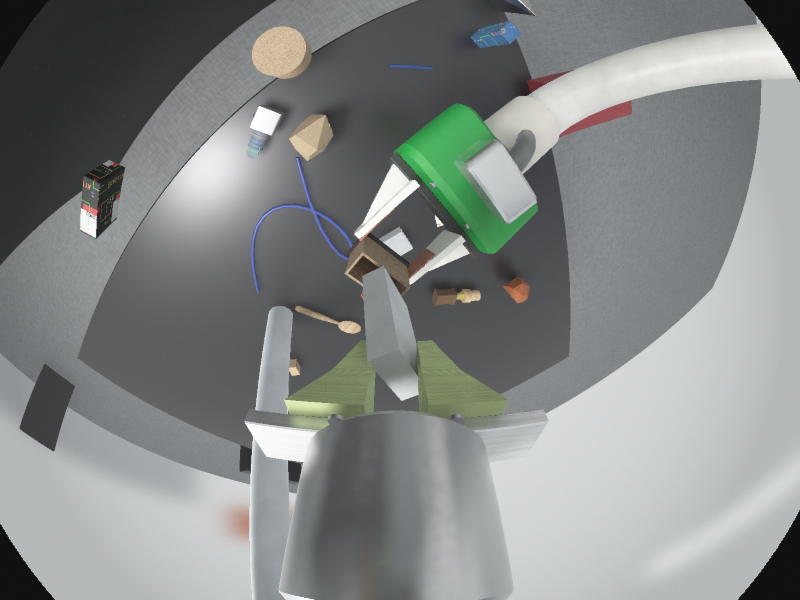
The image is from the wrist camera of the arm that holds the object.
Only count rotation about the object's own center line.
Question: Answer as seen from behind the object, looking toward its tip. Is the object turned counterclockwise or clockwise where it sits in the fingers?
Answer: Counterclockwise

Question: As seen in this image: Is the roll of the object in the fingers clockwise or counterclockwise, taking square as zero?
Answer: Counterclockwise
